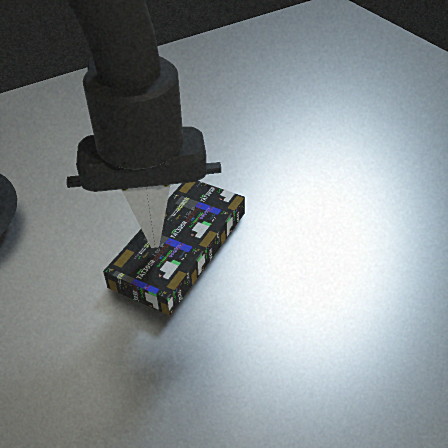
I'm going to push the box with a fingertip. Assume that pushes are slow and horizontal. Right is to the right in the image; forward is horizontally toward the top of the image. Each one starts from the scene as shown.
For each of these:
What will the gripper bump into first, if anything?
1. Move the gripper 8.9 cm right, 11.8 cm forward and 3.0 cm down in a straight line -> The box
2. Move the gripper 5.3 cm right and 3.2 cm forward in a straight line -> Nothing
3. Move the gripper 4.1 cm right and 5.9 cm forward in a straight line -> Nothing
